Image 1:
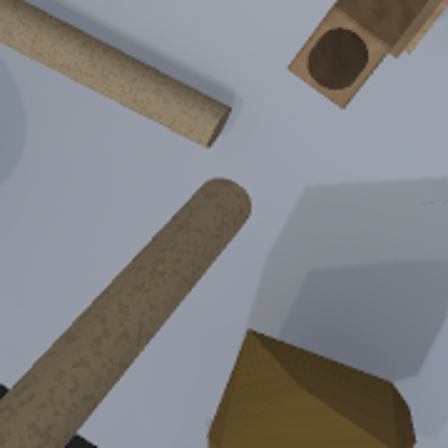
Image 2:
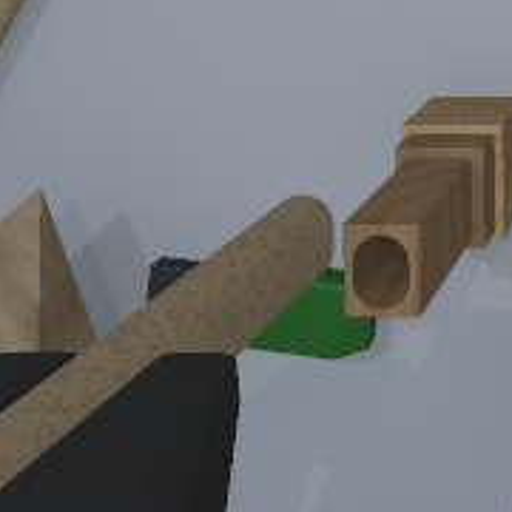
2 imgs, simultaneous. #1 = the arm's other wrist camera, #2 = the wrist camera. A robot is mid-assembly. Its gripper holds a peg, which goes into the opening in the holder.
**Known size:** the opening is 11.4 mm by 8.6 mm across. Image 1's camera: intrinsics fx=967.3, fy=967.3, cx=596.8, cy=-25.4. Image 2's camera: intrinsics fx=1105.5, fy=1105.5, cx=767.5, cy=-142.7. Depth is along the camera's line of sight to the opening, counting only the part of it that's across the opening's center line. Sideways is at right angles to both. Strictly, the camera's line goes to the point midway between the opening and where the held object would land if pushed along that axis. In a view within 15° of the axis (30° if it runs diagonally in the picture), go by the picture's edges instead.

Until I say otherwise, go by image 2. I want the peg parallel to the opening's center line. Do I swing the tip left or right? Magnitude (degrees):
0°
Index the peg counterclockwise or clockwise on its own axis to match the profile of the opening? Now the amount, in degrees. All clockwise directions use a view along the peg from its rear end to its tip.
0°
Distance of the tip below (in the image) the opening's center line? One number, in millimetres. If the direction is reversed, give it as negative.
-15.8
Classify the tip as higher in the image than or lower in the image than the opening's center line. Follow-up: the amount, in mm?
Higher, 15.8 mm
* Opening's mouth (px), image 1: (337,59)
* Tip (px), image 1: (219,209)
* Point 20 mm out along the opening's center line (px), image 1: (289,112)
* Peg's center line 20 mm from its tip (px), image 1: (140,300)
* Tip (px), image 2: (302,236)
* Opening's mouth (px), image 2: (380,272)
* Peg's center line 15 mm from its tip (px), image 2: (246,285)
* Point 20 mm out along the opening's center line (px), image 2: (327,339)
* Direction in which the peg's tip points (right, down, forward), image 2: [0.00, -0.02, 1.00]
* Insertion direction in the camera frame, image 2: [0.00, -0.06, 1.00]
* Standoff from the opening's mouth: 25.1 mm
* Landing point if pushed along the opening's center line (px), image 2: (374,168)
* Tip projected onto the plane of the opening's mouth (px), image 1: (289,130)
